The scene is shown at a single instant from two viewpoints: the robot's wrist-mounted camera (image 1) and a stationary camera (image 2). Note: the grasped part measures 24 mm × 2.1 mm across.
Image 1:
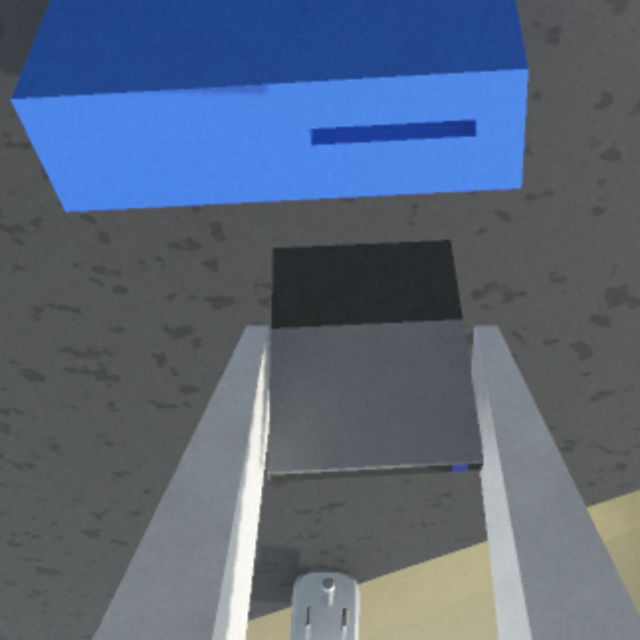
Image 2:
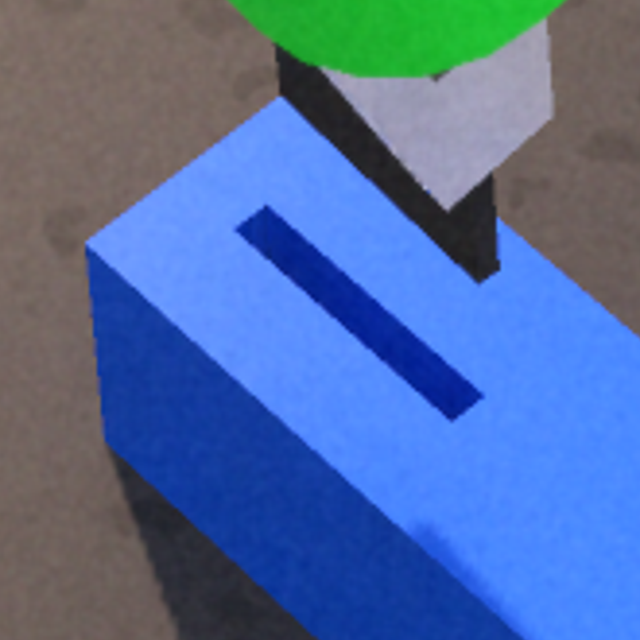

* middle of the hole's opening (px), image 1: (392, 132)
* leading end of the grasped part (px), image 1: (362, 247)
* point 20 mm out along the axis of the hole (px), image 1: (395, 235)
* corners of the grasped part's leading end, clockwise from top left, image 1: (273, 247), (450, 238), (449, 248), (274, 256)
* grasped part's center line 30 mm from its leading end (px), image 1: (375, 455)
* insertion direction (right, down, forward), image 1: [0.00, -0.72, 0.69]
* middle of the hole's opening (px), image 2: (357, 311)
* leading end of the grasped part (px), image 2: (388, 183)
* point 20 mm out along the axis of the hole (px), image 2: (353, 163)
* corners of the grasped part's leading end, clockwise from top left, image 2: (280, 97), (302, 83), (500, 271), (478, 286)
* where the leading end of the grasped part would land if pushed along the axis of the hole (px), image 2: (391, 349)
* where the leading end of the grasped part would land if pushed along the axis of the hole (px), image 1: (363, 131)
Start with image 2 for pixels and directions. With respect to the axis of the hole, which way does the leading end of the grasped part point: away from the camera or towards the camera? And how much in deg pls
towards, 2°
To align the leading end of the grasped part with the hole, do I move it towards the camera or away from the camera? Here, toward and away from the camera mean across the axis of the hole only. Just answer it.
away
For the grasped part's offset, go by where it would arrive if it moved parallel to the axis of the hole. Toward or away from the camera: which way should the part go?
Away from the camera
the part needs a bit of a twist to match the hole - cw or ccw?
ccw
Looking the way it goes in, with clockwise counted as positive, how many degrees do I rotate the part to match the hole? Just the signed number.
-4
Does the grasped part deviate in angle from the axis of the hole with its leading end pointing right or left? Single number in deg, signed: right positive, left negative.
+3
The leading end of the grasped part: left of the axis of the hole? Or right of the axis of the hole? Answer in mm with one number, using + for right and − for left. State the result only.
+3
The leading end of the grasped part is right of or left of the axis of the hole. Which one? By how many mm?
right, 3 mm
